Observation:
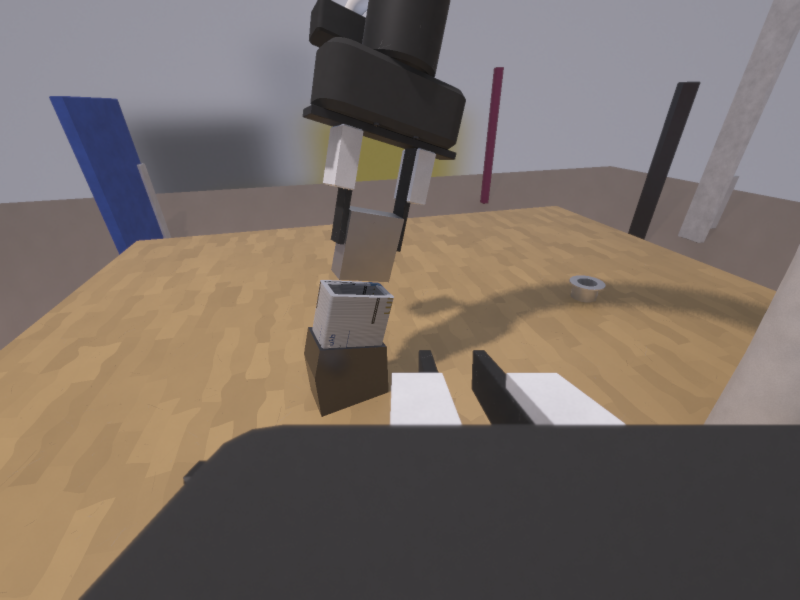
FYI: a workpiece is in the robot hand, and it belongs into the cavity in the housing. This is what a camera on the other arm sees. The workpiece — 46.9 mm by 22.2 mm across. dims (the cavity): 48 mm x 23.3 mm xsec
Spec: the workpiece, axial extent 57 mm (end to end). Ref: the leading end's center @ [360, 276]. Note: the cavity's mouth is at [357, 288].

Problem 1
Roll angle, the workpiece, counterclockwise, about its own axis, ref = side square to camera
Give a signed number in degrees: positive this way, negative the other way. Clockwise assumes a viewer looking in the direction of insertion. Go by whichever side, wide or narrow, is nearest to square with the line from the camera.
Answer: 26
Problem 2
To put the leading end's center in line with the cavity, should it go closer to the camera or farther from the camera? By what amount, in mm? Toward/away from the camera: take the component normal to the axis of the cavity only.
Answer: Unclear from this view: probably between 2 mm closer and 9 mm farther. I'd look again from closer, or from another side.
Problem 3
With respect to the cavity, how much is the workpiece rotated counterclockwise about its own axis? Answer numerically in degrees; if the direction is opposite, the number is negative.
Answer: 0
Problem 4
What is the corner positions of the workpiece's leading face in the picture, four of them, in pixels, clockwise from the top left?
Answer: [331, 269], [378, 273], [388, 282], [339, 279]
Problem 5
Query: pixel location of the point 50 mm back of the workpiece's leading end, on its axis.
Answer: [371, 220]
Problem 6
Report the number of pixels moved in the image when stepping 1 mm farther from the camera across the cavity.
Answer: 0.4
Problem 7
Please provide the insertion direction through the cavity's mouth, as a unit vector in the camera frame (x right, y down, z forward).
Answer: [-0.23, 0.90, 0.38]
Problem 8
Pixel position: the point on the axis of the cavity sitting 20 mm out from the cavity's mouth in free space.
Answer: [361, 267]
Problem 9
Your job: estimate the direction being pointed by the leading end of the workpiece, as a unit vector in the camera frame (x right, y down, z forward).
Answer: [-0.23, 0.90, 0.38]
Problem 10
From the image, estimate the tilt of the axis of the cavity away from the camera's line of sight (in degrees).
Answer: 69°
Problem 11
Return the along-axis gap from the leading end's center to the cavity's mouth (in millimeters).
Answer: 12 mm
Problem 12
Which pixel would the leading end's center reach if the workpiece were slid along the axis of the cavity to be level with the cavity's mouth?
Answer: [357, 288]
